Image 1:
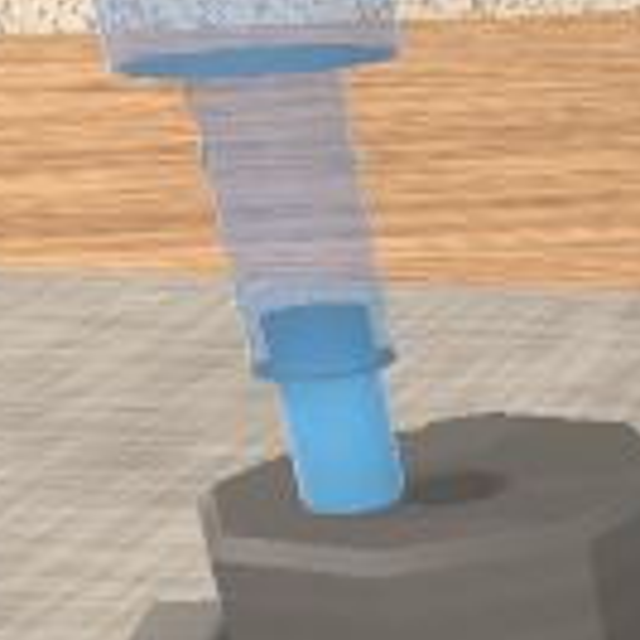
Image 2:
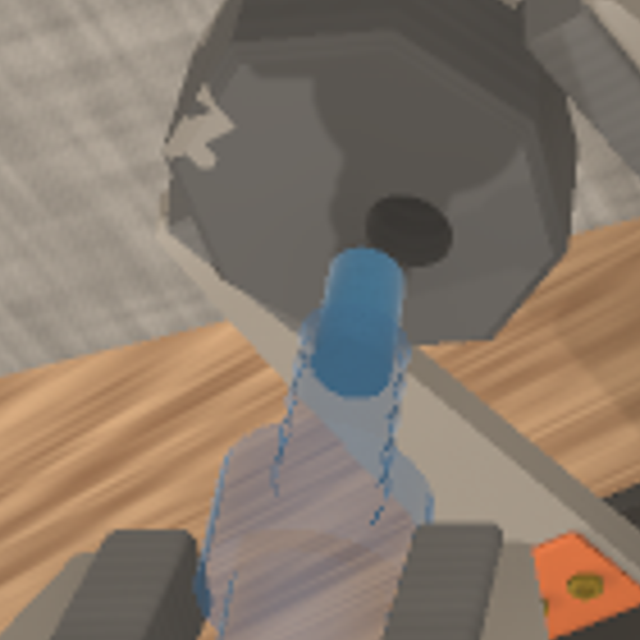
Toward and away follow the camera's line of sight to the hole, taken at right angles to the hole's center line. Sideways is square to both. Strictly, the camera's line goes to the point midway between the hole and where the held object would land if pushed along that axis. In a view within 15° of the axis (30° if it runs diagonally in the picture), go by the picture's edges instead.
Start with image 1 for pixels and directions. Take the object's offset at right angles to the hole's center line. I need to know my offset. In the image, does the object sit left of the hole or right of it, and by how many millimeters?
Left of it, 6.2 mm
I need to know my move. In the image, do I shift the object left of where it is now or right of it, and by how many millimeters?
Right of it, 6.2 mm
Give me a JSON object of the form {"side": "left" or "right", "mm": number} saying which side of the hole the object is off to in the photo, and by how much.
{"side": "left", "mm": 6.2}
